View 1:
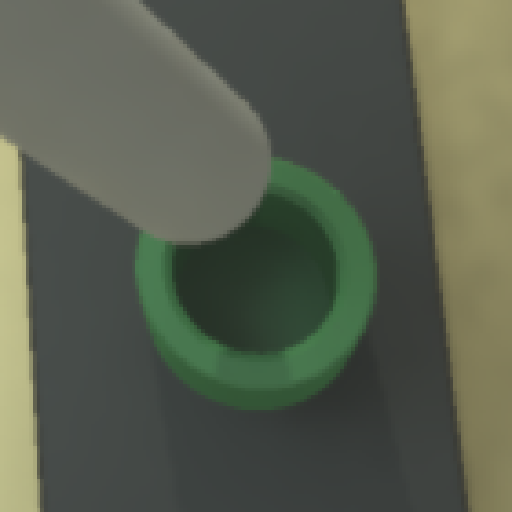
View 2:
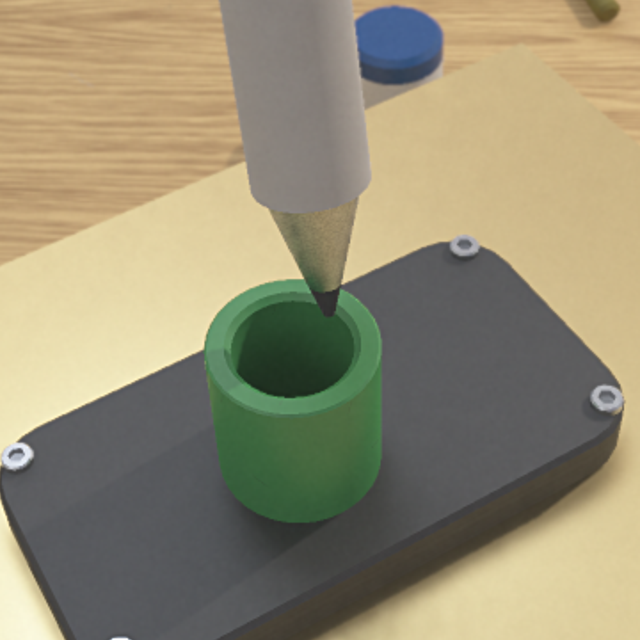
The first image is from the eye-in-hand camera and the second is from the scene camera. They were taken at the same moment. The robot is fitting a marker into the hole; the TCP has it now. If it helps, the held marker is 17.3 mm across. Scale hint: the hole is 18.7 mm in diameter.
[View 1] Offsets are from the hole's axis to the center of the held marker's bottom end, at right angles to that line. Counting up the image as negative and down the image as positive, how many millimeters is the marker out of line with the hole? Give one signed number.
-7 mm
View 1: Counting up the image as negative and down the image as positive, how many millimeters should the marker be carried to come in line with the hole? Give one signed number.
+7 mm
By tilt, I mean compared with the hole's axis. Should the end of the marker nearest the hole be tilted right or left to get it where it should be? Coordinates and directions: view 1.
left
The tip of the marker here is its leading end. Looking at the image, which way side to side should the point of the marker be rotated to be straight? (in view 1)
Left
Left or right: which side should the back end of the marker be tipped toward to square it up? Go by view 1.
Right
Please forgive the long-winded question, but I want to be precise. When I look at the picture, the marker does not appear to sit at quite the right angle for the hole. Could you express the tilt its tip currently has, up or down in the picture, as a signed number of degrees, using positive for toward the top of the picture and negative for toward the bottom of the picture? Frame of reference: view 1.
-3°
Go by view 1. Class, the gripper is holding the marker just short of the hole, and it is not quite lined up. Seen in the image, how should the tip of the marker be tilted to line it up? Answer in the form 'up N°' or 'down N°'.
up 3°
